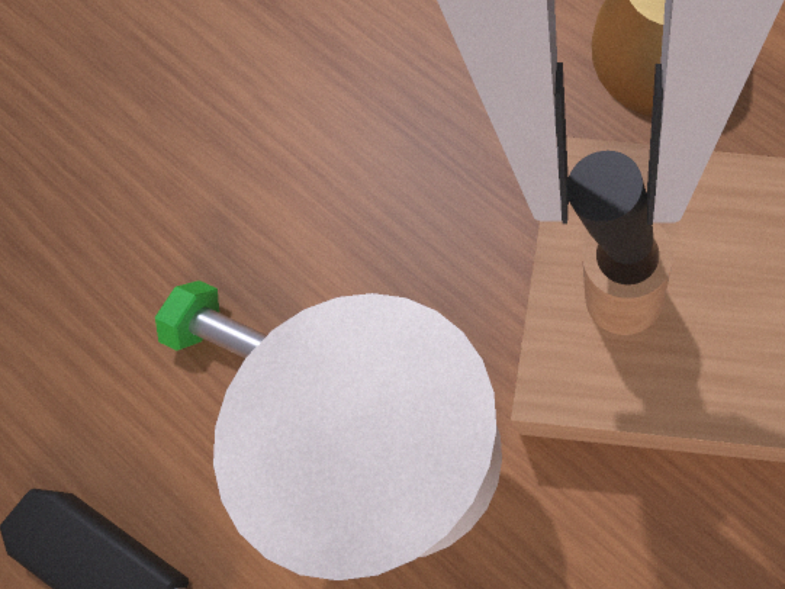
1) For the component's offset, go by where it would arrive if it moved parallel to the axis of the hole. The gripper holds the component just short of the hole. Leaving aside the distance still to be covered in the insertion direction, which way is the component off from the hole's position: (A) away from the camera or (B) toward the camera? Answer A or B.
A
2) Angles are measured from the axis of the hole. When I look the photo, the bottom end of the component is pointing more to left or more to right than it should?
right
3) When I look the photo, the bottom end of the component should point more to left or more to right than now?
left
